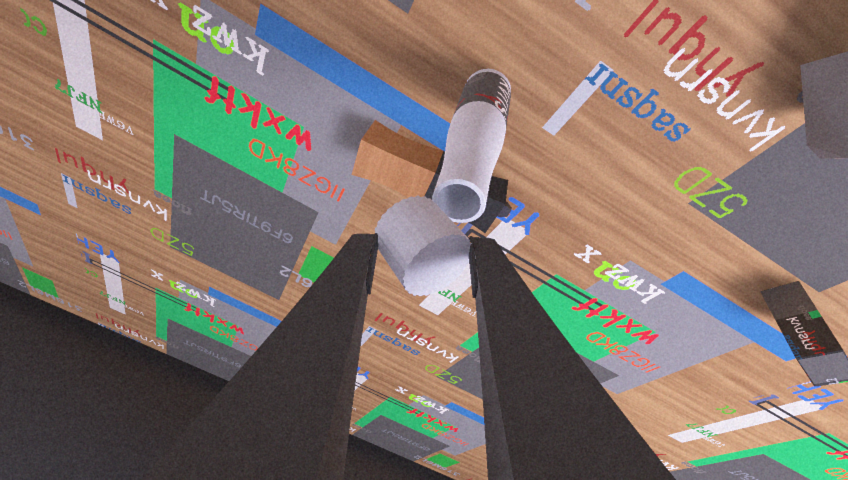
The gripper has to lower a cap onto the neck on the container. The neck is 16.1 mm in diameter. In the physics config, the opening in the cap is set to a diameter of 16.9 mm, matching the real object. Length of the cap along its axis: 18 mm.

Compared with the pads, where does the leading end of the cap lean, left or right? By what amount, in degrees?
left, 31 deg
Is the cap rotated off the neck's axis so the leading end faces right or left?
left
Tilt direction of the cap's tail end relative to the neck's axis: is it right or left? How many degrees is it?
right, 42 deg
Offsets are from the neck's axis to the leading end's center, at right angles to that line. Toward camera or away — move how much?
8.2 mm toward the camera.
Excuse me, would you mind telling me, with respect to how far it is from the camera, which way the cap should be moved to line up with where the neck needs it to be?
Nearer the camera
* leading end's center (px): (407, 226)
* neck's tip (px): (458, 202)
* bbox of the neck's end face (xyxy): [432, 179, 485, 223]
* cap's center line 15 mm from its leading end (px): (433, 259)
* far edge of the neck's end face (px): (451, 221)
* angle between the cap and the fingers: 31 deg
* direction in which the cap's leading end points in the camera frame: [-0.50, -0.61, 0.62]
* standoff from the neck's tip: 8.3 mm
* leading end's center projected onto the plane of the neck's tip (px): (413, 209)
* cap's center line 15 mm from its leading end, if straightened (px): (393, 262)
